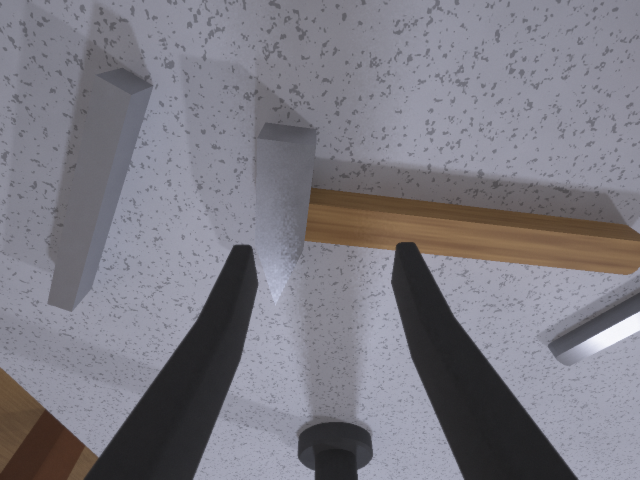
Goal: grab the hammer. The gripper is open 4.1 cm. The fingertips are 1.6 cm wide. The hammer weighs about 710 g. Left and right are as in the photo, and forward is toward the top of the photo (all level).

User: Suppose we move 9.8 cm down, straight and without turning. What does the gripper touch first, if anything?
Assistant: The hammer

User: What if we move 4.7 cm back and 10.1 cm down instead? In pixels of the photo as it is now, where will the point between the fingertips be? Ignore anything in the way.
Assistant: (322, 223)

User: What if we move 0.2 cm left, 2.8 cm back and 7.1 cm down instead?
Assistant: (319, 223)

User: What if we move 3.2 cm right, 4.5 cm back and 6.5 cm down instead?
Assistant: (382, 255)

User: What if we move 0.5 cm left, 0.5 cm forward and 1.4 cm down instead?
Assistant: (309, 226)
